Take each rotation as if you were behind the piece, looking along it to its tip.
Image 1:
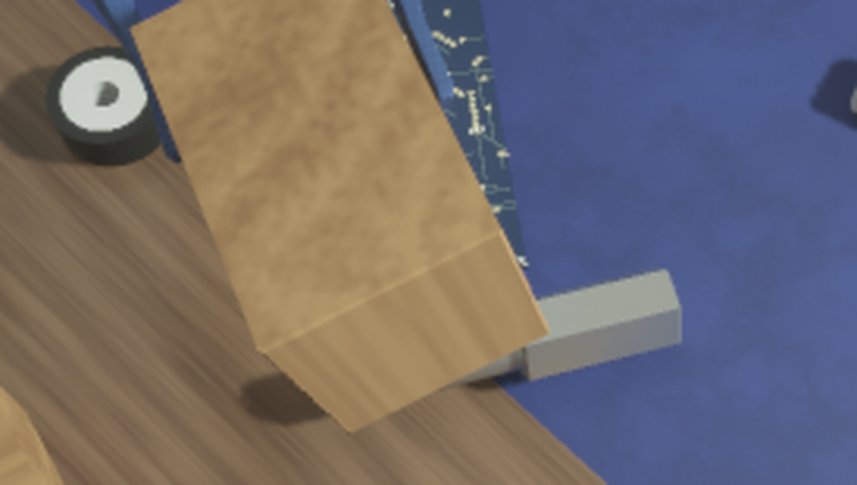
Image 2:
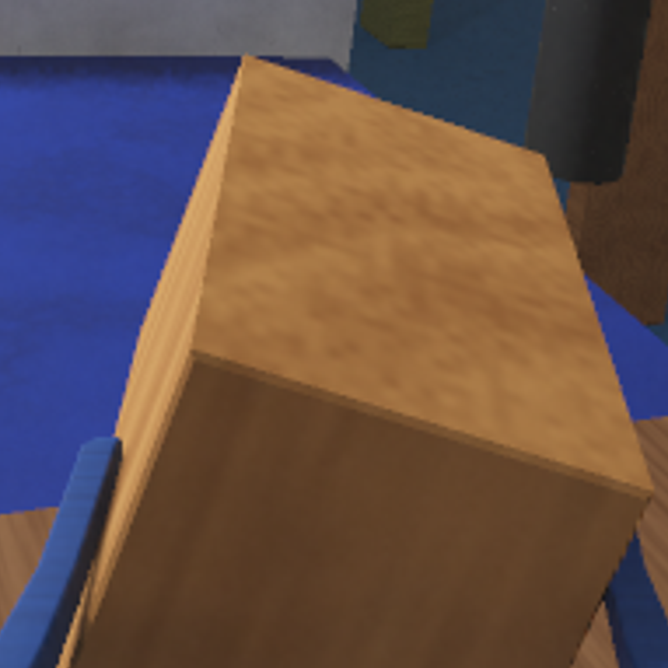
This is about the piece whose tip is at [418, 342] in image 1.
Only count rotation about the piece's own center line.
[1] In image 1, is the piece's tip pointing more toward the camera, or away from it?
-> Toward
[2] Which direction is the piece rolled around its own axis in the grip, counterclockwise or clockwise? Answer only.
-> Clockwise
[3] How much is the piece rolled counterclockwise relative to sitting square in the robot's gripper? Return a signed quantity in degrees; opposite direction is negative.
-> -21.0
